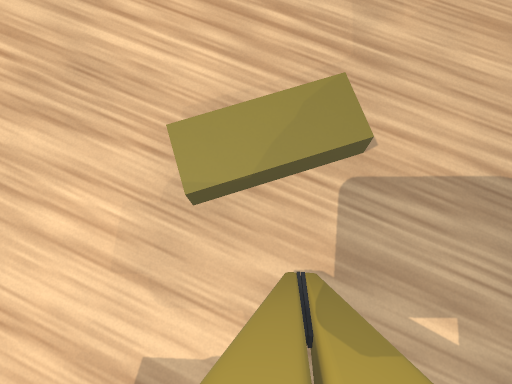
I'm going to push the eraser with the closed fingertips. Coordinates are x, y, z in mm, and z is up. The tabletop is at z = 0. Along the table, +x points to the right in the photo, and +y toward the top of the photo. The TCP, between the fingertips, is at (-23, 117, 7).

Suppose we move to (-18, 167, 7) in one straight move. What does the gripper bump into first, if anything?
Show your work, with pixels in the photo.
Path of the gripper's tip: (300, 277) to (310, 119)
Height above the table: 7 mm to 7 mm
After 33 mm, a finger hits the eraser at (295, 165).
Answer: The eraser
